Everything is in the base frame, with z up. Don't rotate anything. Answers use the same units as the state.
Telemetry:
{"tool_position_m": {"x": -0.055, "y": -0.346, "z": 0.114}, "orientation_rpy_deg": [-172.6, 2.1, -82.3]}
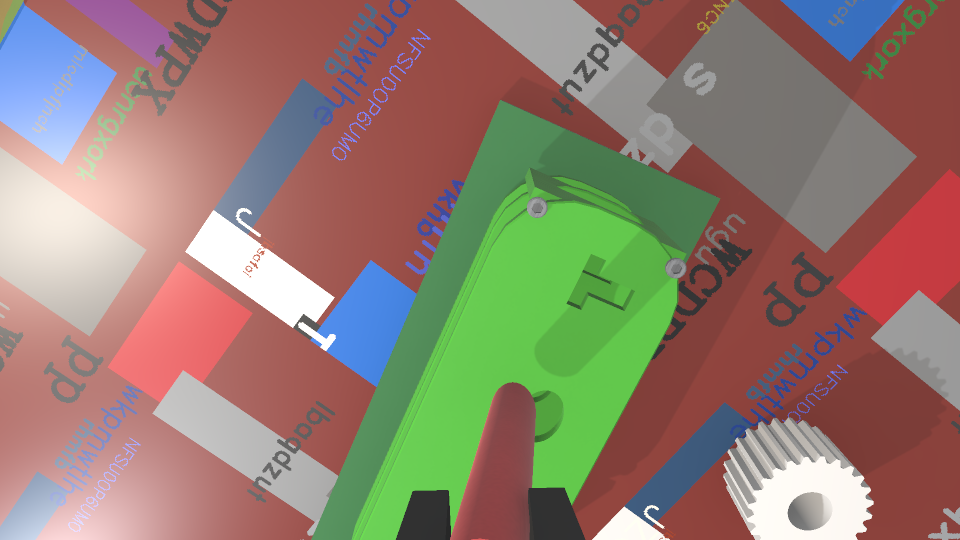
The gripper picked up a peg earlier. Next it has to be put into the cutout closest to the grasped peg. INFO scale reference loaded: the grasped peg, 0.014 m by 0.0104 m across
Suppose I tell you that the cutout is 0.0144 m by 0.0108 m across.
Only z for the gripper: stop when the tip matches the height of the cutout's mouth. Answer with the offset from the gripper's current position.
{"x": 0.000, "y": 0.000, "z": -0.009}
